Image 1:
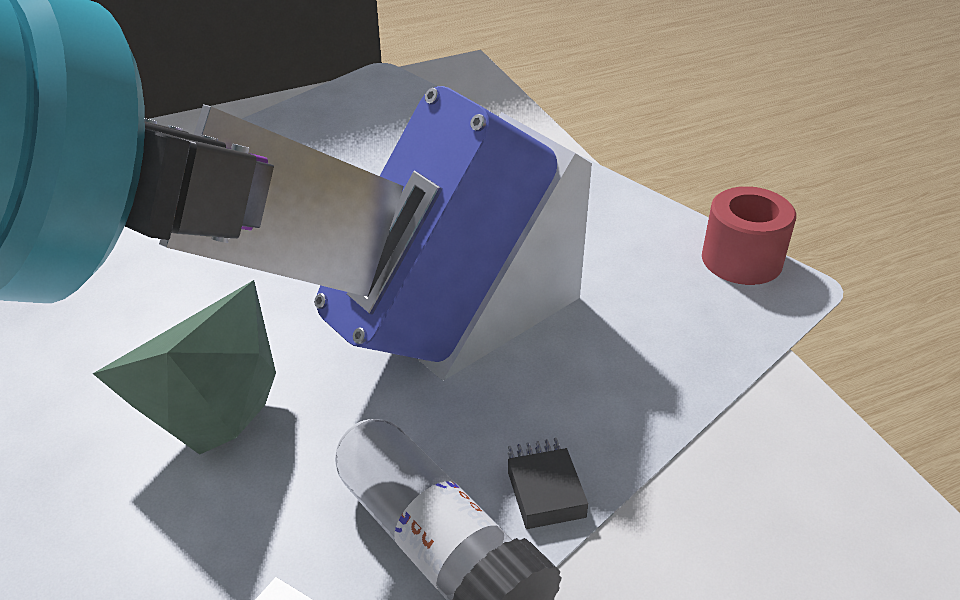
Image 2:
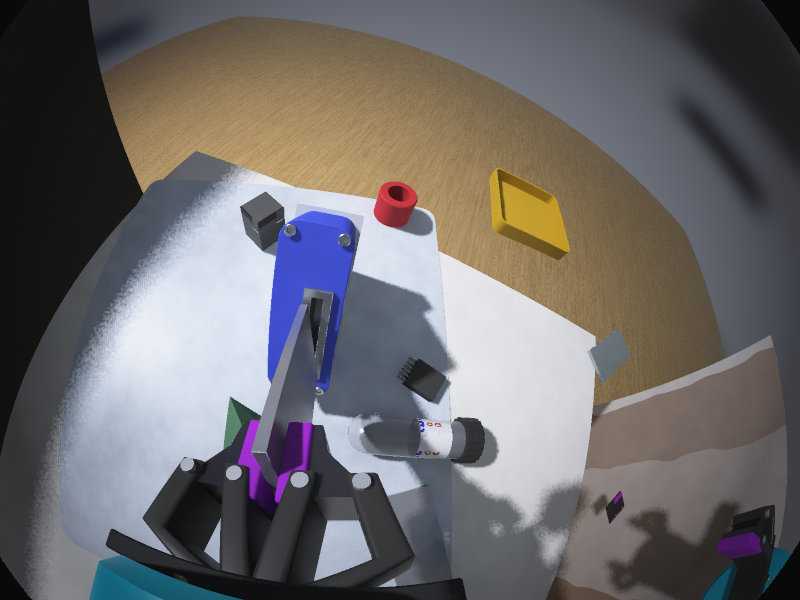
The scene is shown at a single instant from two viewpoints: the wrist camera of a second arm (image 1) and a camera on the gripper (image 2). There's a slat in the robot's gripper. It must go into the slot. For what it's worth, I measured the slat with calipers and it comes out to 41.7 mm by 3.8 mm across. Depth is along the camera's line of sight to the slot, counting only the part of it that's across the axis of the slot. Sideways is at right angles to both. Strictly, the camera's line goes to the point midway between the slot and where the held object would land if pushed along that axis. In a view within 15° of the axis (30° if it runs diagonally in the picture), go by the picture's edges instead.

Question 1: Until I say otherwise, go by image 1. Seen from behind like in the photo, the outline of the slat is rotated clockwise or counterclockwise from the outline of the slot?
counterclockwise
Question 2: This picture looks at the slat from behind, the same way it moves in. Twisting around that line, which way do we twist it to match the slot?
Clockwise.
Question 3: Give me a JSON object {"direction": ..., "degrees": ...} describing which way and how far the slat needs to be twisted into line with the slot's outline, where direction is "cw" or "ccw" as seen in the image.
{"direction": "cw", "degrees": 14}
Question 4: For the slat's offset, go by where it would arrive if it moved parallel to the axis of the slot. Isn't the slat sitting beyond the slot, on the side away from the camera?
Yes
